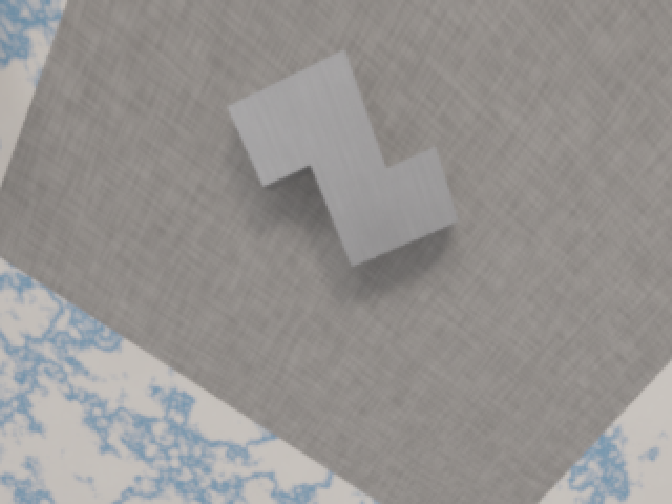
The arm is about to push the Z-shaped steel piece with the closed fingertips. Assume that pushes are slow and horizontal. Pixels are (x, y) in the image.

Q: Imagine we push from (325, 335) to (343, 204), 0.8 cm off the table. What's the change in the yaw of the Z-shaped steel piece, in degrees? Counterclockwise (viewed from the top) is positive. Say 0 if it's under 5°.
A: 13
